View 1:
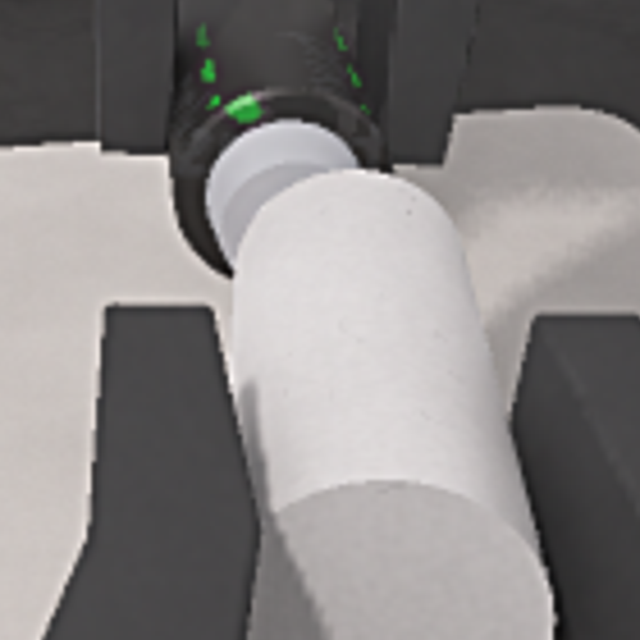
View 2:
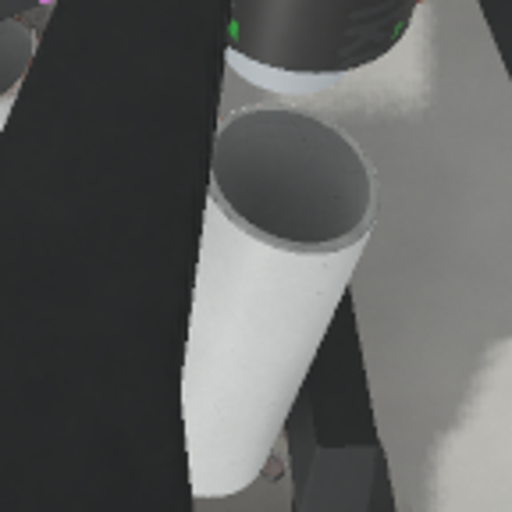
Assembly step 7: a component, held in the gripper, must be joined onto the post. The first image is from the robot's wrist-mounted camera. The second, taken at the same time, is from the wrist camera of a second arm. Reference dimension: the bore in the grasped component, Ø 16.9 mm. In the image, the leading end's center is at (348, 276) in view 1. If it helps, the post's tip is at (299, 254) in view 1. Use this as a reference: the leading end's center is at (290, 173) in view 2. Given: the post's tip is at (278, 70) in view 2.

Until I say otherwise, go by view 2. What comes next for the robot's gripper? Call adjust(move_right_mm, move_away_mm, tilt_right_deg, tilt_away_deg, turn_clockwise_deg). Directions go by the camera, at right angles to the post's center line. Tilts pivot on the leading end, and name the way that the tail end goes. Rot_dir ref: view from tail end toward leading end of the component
adjust(-3.5, 3.2, 5, 6, 0)
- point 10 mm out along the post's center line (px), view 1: (311, 304)
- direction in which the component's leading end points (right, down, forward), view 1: [0.16, -0.45, 0.88]
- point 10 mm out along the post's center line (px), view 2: (266, 126)
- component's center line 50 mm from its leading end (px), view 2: (201, 410)
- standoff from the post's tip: 12.4 mm
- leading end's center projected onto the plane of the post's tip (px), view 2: (307, 104)
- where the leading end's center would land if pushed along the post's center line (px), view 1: (330, 214)
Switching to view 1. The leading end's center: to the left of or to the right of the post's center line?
right
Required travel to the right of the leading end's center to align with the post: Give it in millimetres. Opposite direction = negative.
-3.6
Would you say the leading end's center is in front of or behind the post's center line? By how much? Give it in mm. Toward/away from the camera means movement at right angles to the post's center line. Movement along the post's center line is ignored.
in front, 3.1 mm
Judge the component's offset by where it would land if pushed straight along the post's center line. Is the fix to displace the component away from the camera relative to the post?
Yes
